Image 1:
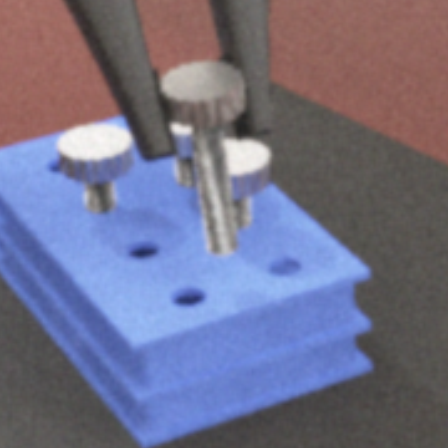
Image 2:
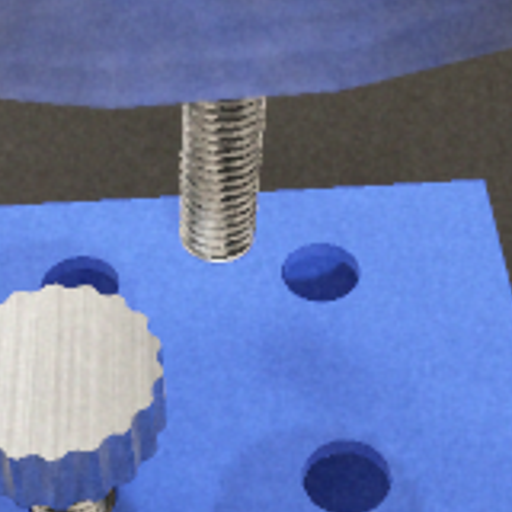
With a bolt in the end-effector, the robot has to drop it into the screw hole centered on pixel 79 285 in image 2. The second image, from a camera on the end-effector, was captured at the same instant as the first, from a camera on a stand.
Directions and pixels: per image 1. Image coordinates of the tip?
[223, 248]
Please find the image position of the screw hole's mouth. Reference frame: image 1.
[284, 266]
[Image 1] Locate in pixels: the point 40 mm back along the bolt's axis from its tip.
[203, 103]
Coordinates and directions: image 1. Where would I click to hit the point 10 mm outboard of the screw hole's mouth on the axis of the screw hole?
[282, 231]
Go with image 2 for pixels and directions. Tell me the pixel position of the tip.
[217, 237]
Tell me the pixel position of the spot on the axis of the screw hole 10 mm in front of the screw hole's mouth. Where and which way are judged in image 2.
[71, 220]
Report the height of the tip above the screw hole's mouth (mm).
8.8 mm
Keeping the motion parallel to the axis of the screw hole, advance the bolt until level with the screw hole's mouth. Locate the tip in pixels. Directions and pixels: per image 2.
[219, 294]
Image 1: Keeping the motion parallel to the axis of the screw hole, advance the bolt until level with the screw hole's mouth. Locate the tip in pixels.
[225, 279]
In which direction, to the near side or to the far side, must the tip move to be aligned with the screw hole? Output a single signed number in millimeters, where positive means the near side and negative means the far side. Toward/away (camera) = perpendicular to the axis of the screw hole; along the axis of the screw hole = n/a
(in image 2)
-3.3
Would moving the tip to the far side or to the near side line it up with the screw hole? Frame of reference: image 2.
Far side
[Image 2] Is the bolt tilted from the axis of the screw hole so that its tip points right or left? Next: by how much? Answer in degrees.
Left, 4 degrees
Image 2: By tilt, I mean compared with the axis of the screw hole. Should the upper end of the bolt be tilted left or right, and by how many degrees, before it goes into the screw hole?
Left, 4 degrees
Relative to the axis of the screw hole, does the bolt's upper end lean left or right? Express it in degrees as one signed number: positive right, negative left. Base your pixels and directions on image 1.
-3
